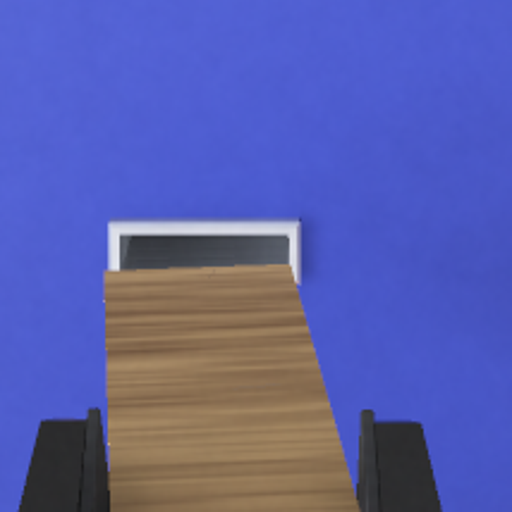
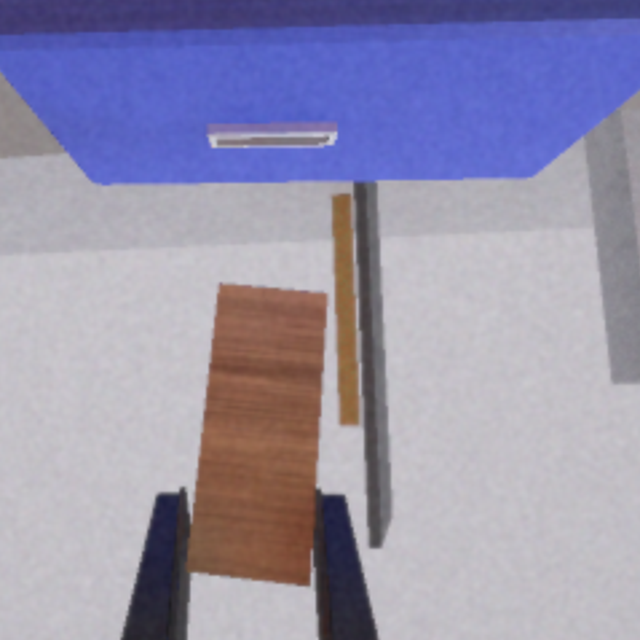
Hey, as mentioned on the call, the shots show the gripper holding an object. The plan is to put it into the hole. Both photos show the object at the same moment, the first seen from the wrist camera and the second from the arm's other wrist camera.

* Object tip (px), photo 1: (197, 283)
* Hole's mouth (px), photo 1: (204, 254)
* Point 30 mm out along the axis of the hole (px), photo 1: (193, 345)
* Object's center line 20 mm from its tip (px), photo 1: (214, 393)
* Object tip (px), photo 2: (273, 290)
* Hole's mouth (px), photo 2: (272, 141)
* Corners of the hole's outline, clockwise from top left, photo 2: (215, 138), (329, 136), (327, 144), (216, 146)
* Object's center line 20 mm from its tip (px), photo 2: (261, 417)
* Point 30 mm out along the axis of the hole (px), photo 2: (275, 327)
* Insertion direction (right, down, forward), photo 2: [0.00, -0.97, 0.24]
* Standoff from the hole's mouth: 23.9 mm
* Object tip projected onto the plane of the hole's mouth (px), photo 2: (270, 148)
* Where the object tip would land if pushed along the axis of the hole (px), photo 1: (205, 219)
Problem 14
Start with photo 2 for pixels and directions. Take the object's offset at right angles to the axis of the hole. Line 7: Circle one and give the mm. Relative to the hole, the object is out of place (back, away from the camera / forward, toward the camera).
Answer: Back, away from the camera, 3.8 mm
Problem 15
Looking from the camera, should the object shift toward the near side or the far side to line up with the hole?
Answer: Near side
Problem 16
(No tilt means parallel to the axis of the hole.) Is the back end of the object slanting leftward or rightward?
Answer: It slants leftward.
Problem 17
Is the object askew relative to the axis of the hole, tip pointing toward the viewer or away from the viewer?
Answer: Away
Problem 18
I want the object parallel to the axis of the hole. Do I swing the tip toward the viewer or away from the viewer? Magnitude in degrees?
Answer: 9° toward
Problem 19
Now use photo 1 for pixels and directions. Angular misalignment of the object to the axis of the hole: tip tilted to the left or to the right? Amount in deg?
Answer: 7° left
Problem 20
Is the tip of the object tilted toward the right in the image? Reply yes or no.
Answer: no
